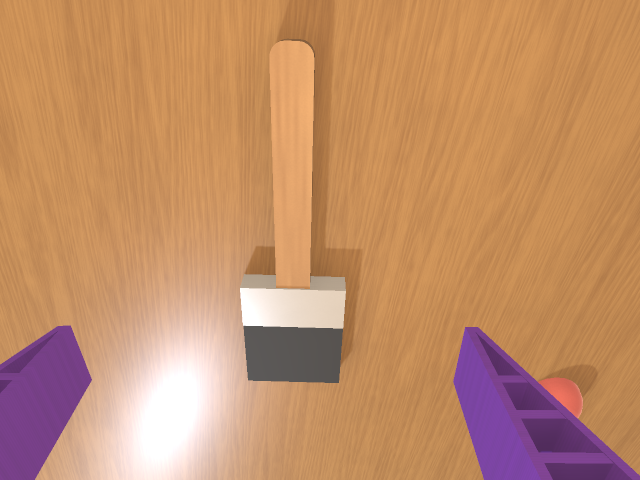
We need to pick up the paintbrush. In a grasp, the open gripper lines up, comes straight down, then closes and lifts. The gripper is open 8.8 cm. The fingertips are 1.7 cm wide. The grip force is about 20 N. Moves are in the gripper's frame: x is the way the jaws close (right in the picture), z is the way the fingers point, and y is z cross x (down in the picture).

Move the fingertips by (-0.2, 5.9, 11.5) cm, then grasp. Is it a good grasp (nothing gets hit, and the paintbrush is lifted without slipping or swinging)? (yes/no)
yes

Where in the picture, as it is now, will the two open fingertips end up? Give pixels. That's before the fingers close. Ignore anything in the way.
(218, 279) and (378, 279)

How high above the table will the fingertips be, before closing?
0.4 cm

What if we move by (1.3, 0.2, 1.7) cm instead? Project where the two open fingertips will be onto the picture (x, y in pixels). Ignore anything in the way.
(164, 312) and (487, 313)

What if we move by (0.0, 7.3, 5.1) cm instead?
(192, 391) and (397, 393)

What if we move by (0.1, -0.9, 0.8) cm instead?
(90, 303) and (458, 304)

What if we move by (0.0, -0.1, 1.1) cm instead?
(101, 319) and (448, 320)

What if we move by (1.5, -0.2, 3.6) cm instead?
(188, 262) and (473, 263)

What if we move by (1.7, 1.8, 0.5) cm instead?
(174, 389) and (505, 391)

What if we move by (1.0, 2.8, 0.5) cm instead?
(157, 415) and (475, 417)
